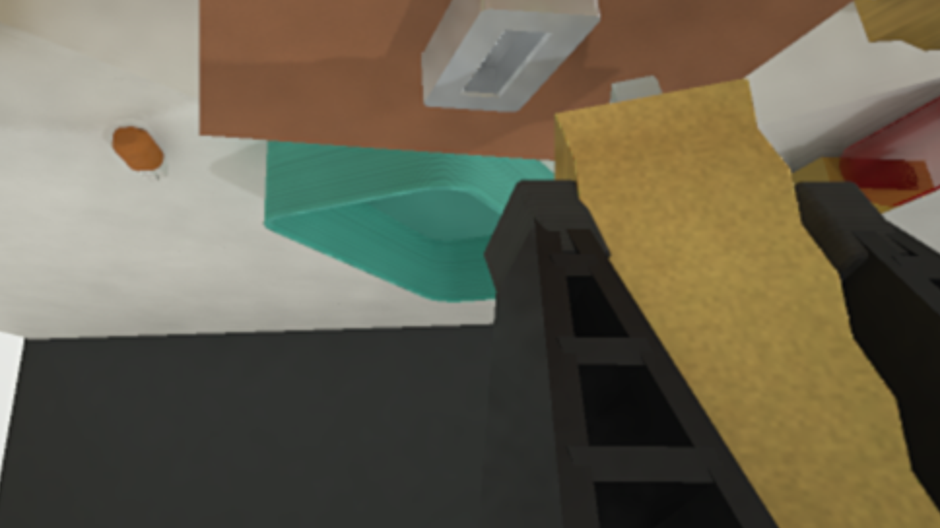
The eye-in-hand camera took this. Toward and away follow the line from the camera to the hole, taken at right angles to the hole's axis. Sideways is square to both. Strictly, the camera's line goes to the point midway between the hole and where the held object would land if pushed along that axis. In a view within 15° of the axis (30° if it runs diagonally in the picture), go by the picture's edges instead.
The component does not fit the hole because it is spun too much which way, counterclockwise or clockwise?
counterclockwise

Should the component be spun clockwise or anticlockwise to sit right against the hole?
clockwise

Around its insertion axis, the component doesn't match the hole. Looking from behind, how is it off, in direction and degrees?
Counter-clockwise by 23.3°

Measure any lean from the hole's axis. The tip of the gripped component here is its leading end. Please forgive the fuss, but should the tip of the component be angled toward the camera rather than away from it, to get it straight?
Yes

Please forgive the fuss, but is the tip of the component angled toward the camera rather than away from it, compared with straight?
No

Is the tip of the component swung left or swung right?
It's swung left.

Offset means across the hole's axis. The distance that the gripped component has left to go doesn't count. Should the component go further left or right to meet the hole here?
left

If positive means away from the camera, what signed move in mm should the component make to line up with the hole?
-11.9 mm

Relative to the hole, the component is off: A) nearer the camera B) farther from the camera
B

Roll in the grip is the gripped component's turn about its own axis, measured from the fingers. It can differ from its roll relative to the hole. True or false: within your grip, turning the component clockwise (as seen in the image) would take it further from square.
False

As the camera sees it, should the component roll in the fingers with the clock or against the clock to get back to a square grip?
with the clock

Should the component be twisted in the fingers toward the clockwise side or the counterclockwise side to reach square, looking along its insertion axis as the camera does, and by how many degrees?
the clockwise side, 23.2 degrees
